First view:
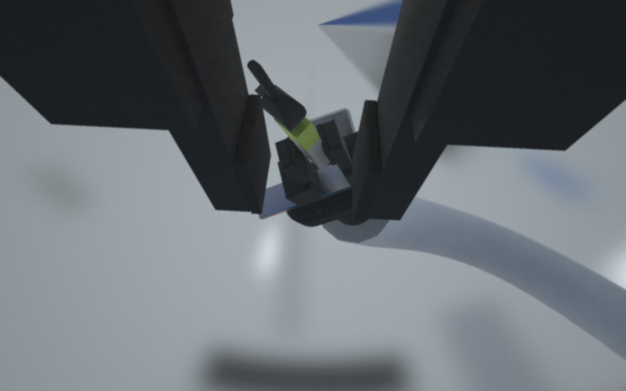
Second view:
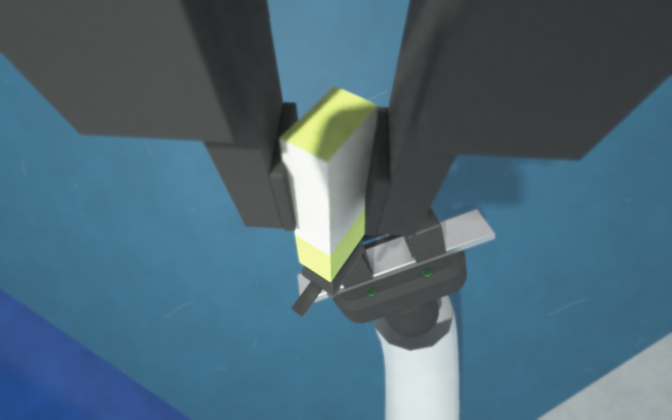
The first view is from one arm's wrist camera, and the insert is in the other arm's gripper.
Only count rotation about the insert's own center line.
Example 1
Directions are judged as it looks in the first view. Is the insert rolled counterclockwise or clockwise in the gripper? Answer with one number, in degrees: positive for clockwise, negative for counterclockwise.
-31
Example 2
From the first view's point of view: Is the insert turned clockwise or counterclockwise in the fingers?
Counterclockwise
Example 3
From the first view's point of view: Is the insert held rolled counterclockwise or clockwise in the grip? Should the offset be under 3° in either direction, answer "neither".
Counterclockwise
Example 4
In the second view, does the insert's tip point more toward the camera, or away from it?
Away
